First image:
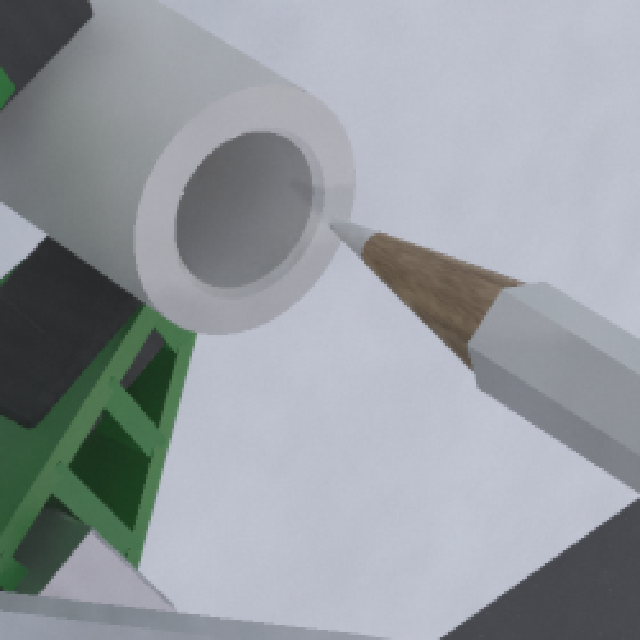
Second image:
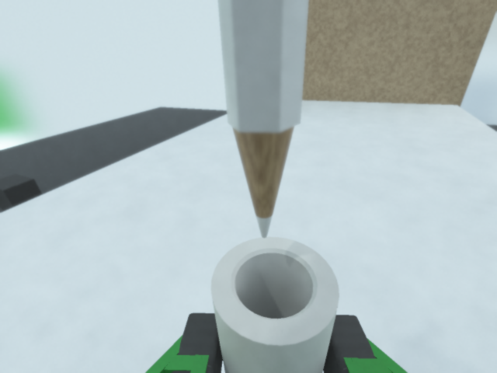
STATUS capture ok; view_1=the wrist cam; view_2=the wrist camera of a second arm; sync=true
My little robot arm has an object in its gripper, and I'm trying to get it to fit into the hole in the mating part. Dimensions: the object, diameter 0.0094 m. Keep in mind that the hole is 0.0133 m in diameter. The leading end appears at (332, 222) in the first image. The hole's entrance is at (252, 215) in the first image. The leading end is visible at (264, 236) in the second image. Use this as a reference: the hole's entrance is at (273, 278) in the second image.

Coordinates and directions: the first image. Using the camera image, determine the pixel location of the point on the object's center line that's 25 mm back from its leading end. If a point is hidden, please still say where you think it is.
(575, 375)

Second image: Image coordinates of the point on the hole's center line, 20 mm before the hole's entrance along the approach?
(275, 172)

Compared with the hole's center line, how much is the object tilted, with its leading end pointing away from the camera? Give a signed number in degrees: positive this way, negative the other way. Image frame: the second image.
0

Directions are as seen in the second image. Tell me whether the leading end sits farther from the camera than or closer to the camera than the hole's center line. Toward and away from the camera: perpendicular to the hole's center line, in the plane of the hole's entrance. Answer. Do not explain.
Farther

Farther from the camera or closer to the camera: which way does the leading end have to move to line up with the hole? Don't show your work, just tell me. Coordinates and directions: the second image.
Closer

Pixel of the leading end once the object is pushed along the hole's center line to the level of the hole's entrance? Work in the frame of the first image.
(269, 181)

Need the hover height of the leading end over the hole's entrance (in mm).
7.1 mm

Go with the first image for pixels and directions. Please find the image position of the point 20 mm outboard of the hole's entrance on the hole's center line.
(434, 334)

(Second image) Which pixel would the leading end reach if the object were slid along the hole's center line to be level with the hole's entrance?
(264, 266)

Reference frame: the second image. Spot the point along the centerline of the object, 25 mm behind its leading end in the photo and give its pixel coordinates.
(262, 68)

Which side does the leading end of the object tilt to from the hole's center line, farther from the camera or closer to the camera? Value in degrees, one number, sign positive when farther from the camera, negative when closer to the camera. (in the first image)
0
